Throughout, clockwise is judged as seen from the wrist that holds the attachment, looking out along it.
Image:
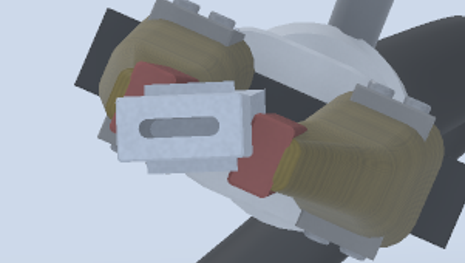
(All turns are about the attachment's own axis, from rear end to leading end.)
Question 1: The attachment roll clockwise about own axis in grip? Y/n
Yes
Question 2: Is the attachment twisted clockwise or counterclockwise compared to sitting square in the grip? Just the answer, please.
Clockwise
